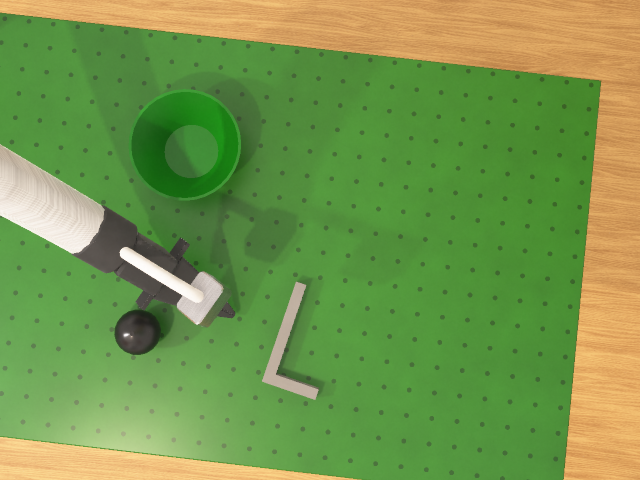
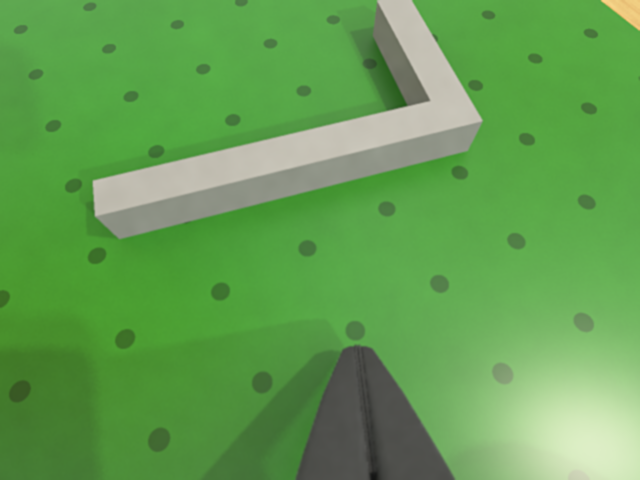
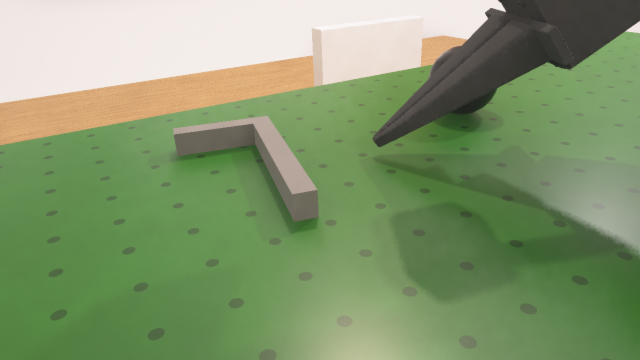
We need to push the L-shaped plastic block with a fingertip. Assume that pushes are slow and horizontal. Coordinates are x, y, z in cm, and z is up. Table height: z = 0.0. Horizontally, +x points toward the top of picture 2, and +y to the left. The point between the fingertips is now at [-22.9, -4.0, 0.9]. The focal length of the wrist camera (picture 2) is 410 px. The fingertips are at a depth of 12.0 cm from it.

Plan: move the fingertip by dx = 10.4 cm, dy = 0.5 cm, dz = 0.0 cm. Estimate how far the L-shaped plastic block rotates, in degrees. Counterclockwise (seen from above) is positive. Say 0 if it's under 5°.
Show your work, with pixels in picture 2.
The push goes from [357, 353] to [334, 86].
In picture 2, it goes mostly up.
The center of mass is at [334, 130].
The push's line passes through the center of mass.
Pushing up, through the center of mass, slides it with almost no turn.
Answer: 0
